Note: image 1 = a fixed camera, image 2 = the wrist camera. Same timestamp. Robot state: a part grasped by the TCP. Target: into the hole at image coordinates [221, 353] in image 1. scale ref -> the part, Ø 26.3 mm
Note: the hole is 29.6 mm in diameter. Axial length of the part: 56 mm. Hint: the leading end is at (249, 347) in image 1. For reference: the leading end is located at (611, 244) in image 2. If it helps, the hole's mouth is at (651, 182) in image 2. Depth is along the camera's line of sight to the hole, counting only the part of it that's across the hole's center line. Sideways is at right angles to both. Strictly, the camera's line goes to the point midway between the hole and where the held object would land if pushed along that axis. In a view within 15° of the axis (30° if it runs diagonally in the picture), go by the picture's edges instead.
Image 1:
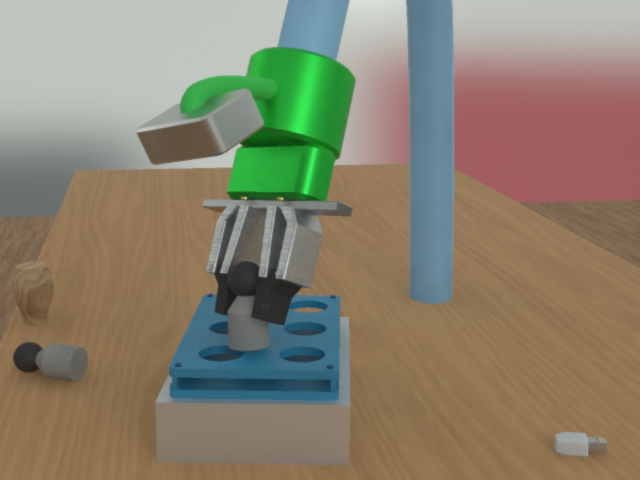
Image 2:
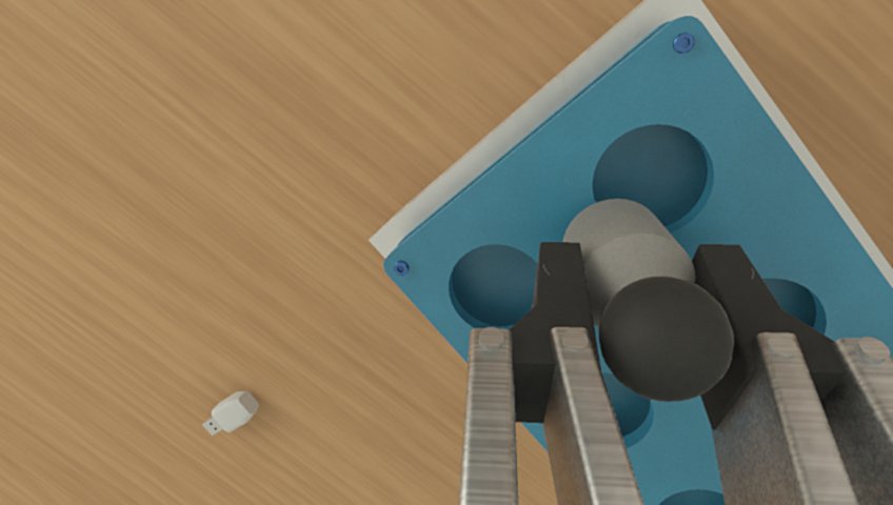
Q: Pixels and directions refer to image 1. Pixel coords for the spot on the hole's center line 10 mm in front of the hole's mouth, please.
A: (221, 338)
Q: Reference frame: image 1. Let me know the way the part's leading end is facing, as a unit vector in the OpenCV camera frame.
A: [0.04, 0.99, 0.10]
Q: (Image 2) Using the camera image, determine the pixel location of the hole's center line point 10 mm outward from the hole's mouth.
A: (658, 191)
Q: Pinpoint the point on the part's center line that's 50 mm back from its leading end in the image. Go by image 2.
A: (672, 355)
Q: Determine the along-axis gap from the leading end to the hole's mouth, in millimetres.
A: 1.9 mm
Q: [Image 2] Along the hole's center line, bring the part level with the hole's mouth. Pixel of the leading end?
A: (610, 242)
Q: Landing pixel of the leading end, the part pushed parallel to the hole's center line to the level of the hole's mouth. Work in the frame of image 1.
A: (249, 349)
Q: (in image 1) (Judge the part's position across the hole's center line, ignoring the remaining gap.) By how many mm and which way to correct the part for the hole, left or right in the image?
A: 18.2 mm left
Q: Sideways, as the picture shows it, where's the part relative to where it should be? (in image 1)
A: Too far right
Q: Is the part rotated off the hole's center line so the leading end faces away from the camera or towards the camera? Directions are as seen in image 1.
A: Towards
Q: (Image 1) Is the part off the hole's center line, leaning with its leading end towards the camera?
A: Yes
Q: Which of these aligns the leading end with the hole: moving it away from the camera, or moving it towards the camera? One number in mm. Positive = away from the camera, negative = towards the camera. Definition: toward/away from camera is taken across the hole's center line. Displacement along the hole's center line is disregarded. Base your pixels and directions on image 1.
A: -5.2
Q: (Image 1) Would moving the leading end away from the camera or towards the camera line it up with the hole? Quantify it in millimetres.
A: Towards, 5.2 mm
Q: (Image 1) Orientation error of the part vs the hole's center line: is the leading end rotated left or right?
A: Right
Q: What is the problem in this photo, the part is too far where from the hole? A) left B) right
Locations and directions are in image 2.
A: A
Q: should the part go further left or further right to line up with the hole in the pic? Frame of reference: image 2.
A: further right
